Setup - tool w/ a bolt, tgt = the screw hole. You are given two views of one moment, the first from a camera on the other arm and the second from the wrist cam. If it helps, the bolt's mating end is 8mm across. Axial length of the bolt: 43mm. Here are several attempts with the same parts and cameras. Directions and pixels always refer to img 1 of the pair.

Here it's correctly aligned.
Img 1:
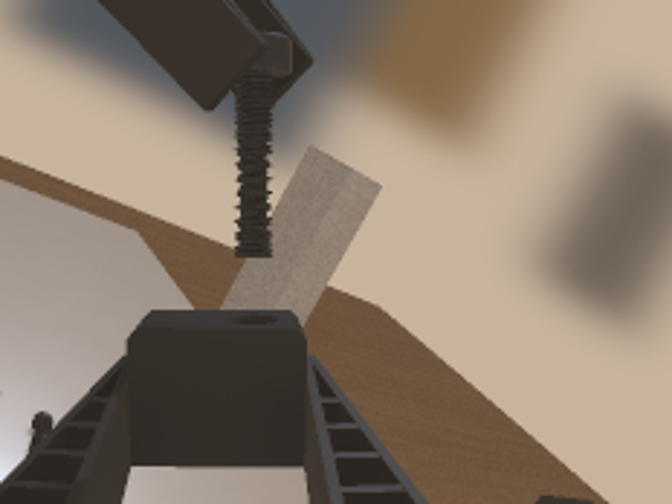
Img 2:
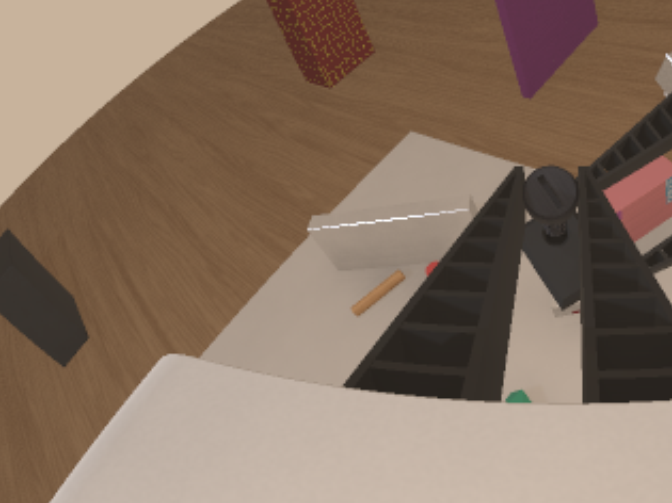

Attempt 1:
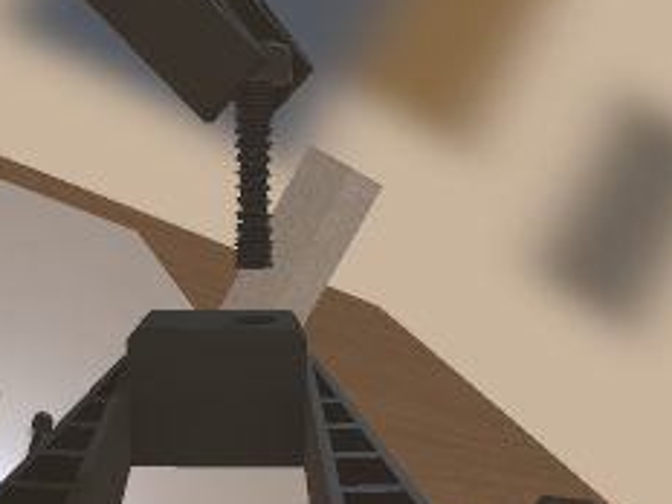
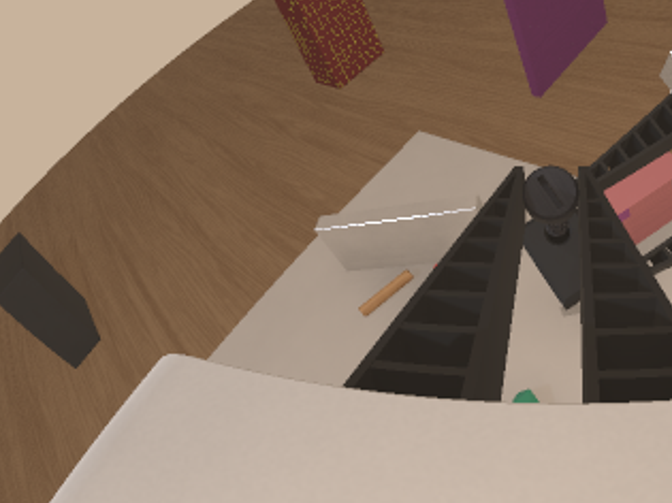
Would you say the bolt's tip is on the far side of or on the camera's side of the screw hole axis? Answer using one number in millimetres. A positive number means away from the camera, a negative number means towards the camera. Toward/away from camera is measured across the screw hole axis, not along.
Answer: -0.1

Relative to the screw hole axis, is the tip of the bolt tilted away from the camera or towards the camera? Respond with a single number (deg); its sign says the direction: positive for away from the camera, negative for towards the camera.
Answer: 0
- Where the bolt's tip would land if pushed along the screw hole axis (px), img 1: (253, 319)
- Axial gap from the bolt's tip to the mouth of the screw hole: 10.6 mm

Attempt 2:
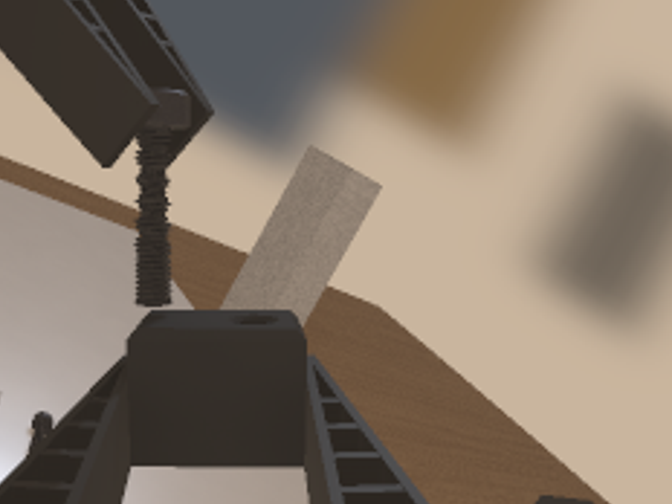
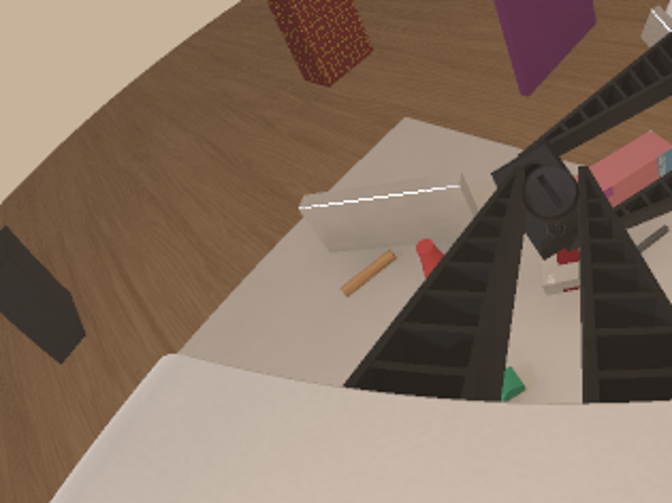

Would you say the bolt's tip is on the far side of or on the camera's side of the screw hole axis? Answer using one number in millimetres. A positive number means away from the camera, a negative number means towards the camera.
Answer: 6.0

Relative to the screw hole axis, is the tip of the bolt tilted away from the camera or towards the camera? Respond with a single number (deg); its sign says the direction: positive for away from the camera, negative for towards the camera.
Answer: 0
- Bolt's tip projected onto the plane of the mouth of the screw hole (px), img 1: (153, 314)
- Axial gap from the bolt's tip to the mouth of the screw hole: 2.3 mm

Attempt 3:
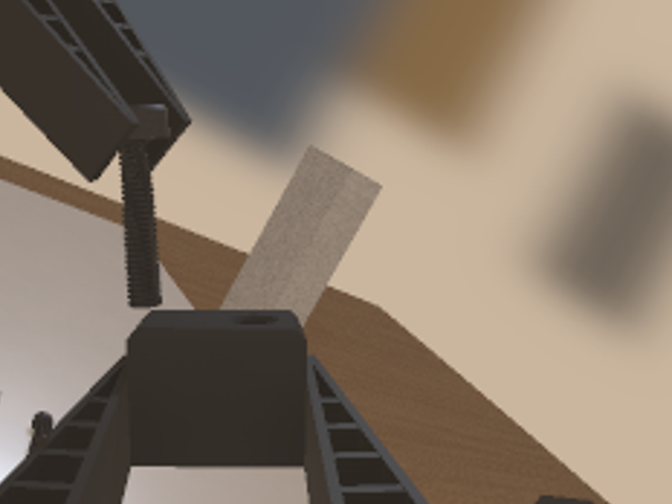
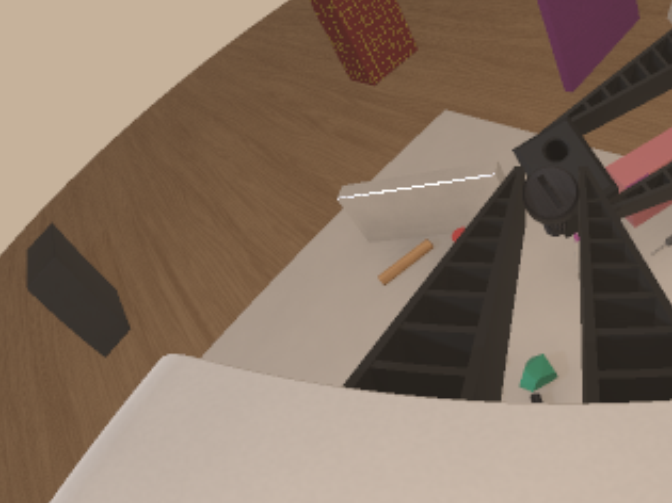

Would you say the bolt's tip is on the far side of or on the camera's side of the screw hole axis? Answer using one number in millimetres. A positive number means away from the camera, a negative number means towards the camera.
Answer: 16.6

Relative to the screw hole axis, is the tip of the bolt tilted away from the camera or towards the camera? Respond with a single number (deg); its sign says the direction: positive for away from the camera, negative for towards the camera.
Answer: 4
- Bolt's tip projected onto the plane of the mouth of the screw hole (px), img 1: (145, 306)
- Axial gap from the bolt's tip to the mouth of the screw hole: 0.5 mm

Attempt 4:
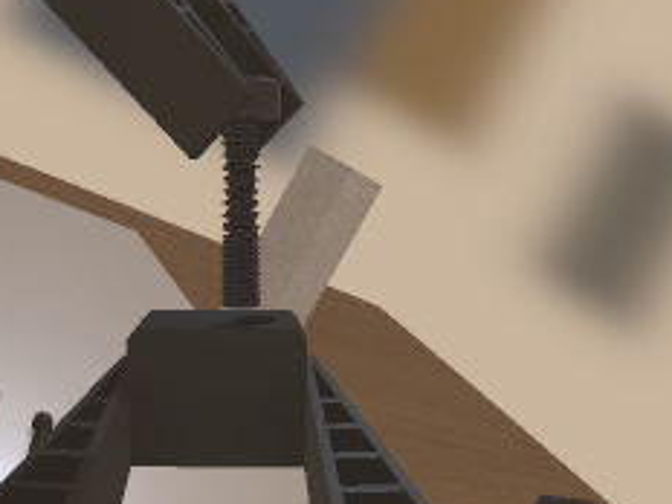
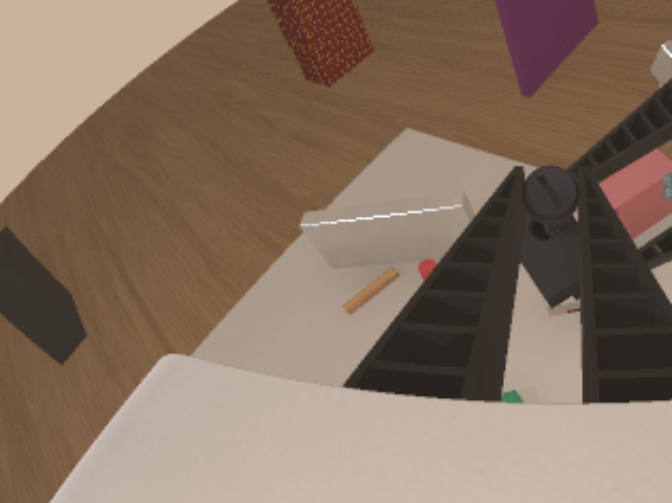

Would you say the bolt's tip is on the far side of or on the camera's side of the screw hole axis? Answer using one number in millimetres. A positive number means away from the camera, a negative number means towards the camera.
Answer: -3.2

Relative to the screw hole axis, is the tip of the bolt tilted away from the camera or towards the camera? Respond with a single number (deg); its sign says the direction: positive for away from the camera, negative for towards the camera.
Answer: 0
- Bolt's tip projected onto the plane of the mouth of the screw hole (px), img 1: (241, 322)
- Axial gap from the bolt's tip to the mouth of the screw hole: 3.4 mm

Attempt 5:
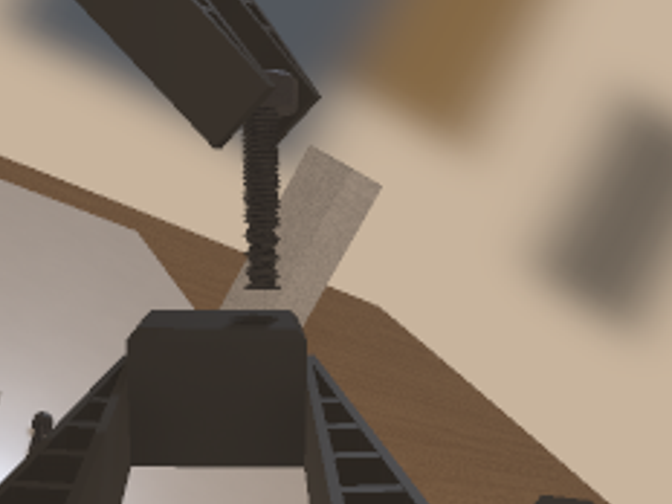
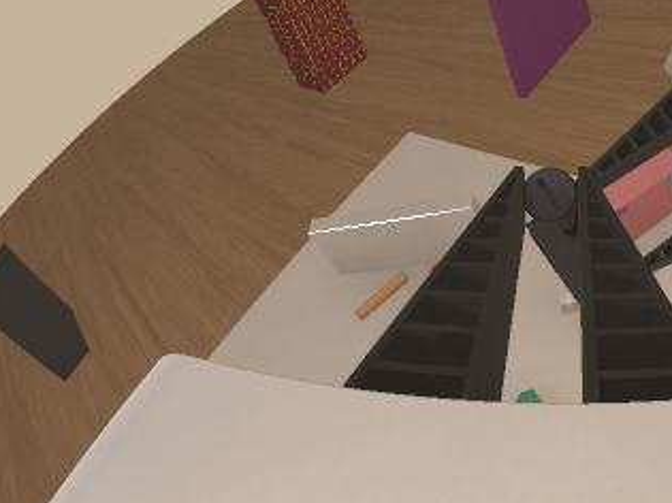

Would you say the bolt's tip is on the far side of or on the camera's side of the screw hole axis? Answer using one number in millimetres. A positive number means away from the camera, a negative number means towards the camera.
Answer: 2.1

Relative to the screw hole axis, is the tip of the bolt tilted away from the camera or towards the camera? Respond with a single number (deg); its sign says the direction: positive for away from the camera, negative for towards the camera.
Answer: -6
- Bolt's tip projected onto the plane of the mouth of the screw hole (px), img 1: (262, 317)
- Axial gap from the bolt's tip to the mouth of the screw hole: 5.8 mm
